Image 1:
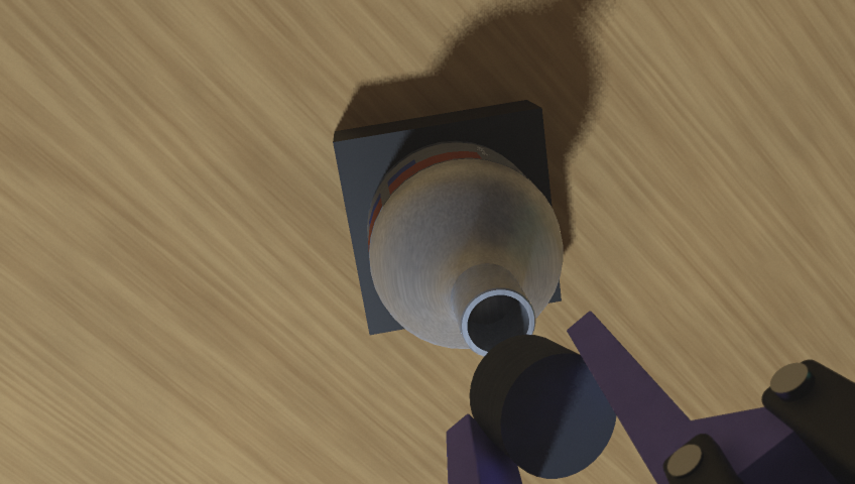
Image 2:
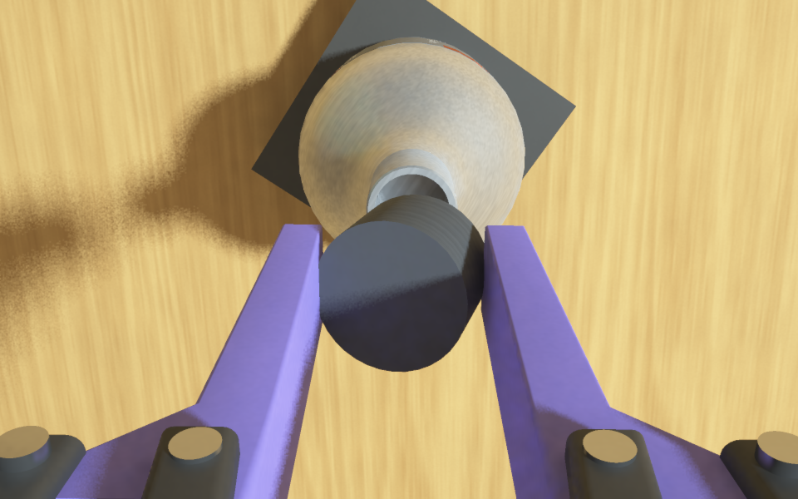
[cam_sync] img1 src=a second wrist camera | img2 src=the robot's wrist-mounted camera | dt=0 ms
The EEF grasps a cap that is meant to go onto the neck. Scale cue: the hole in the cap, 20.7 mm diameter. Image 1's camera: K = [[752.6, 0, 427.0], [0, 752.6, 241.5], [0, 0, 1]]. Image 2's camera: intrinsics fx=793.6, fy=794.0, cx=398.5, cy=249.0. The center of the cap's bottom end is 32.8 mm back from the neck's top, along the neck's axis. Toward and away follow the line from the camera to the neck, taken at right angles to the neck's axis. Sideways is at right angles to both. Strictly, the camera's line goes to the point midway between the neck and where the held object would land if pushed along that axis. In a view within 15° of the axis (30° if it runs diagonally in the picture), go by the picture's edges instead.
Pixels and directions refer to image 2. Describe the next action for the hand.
Swing the cap's tail end 16 degrees right, pivoting on its leading end. Shift the cap 1 mm left. Then push it straight on.
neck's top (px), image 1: [498, 324]
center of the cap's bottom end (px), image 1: [523, 391]
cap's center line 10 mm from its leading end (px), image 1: [544, 405]
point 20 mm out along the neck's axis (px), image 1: [515, 360]
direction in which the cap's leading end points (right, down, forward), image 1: [-0.29, -0.10, 0.95]
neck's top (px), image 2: [411, 211]
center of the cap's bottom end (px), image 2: [418, 263]
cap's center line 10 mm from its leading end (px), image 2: [401, 283]
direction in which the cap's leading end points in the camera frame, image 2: [0.29, -0.30, 0.91]
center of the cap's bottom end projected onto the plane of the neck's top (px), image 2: [417, 212]
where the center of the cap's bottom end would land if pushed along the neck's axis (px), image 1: [494, 326]
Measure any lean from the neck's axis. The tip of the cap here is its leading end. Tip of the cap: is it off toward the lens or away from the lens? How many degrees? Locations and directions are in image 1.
Away from the lens, 6°
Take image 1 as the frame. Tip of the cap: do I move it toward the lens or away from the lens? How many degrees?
Toward the lens, 6°
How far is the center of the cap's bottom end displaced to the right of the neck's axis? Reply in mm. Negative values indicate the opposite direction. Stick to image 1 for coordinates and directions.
-1
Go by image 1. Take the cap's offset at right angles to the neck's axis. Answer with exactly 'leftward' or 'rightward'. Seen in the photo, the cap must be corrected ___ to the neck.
rightward
